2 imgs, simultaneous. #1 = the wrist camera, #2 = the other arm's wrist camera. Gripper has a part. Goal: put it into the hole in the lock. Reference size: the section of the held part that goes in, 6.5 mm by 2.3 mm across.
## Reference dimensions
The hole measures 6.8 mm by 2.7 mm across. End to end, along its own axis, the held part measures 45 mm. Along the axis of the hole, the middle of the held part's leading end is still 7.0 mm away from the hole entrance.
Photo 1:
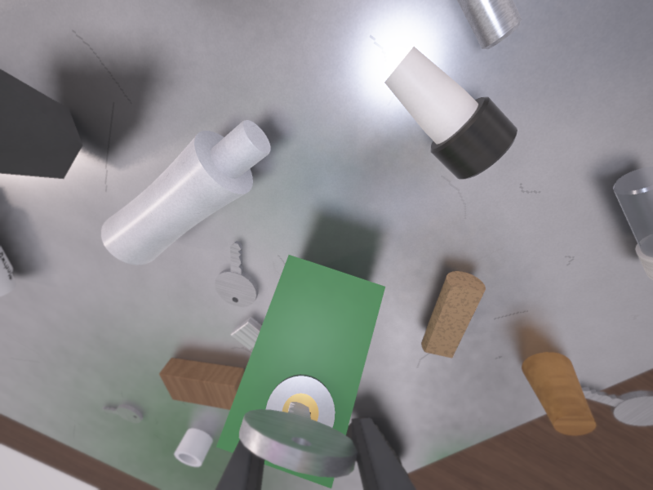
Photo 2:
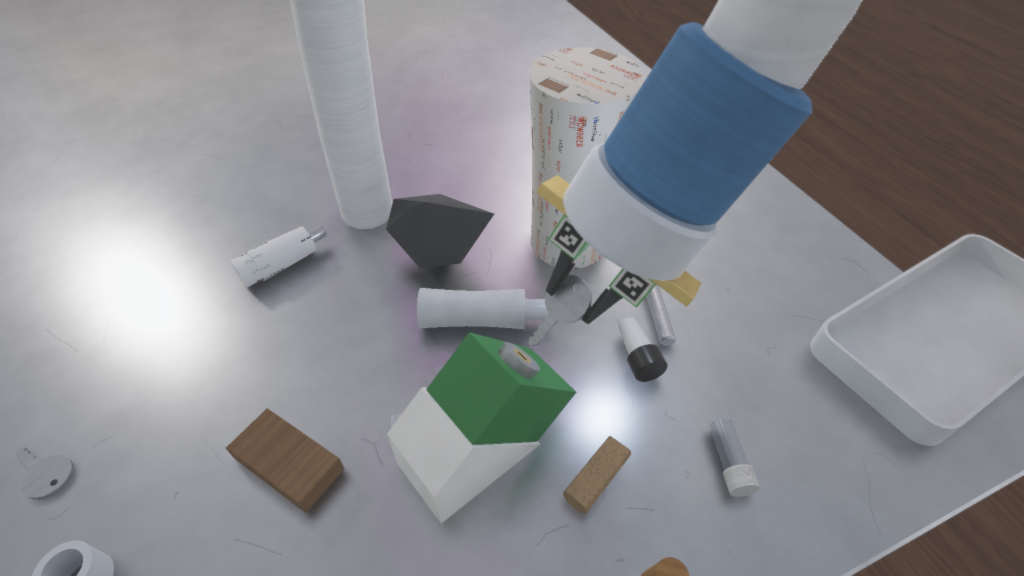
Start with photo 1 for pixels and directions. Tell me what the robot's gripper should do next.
Twist the part 3° clockwise, as seen from its rear end. Move the part 1 mm right and 3 mm down in the image. Then push it straight in.

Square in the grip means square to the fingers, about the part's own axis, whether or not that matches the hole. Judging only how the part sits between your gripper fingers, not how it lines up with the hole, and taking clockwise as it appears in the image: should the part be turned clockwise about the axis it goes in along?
No

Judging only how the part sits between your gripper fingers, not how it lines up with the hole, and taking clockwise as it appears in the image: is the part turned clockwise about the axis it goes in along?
Yes
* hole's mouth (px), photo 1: (300,413)
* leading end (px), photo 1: (297,406)
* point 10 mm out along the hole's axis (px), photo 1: (299,420)
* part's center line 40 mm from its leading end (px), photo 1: (299,451)
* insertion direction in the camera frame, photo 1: [-0.05, 0.28, 0.96]
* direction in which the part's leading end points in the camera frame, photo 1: [-0.09, 0.27, 0.96]
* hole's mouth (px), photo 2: (522,356)
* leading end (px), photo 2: (530,344)
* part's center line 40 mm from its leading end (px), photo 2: (577,287)
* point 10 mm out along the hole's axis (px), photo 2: (533,341)
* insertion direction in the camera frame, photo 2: [-0.60, 0.79, 0.14]
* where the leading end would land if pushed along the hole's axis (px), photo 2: (522,354)
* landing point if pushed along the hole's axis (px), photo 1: (298,402)

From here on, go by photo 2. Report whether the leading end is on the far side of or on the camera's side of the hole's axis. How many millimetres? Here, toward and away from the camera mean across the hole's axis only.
far side, 4 mm

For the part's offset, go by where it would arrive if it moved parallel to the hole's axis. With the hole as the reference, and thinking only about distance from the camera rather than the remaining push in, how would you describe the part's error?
Further from the camera than the target
